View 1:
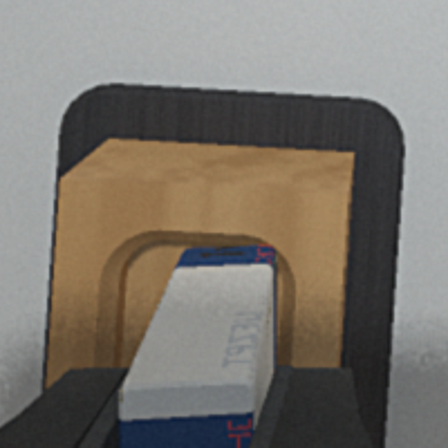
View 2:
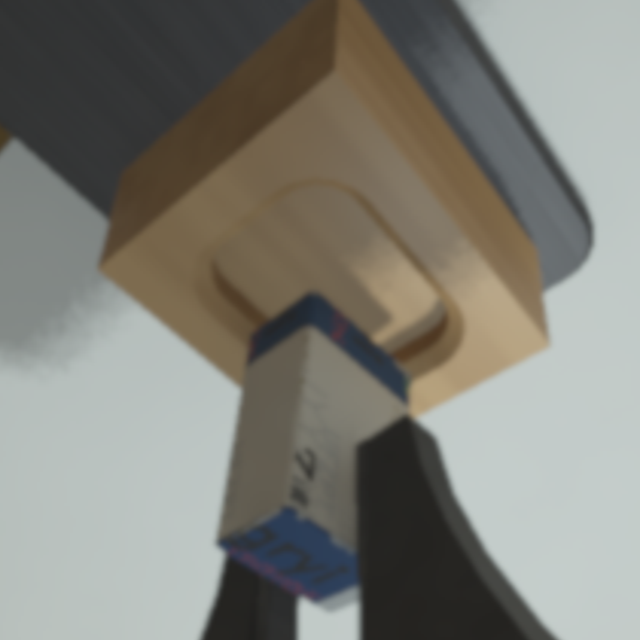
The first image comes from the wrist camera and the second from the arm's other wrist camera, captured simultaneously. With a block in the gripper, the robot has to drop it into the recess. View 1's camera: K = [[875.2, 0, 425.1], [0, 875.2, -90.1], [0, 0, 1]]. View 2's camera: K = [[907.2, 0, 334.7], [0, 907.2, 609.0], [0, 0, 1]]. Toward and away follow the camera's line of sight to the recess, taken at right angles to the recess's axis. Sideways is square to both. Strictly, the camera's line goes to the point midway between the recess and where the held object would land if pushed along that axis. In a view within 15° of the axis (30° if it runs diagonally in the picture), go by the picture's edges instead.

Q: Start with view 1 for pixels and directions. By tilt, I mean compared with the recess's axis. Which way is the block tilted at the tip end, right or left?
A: Left
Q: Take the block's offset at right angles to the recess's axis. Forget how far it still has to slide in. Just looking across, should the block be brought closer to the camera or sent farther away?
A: farther away
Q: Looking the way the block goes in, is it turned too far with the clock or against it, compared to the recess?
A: Against it
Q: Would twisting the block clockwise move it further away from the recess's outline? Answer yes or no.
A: No
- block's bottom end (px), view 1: (229, 319)
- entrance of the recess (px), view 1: (193, 356)
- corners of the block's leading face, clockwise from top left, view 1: (180, 247), (276, 243), (276, 390), (180, 396)
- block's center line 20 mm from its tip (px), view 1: (199, 434)
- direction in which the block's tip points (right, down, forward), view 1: [-0.10, 0.00, 0.99]
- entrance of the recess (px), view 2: (332, 309)
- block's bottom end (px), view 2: (332, 355)
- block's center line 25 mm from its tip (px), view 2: (311, 552)
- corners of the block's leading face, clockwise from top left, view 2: (247, 334), (314, 285), (414, 374), (347, 414)
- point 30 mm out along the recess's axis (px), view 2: (321, 550)
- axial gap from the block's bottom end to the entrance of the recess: 0.5 mm
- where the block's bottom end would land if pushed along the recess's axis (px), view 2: (332, 352)
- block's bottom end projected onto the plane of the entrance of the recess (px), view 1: (229, 317)
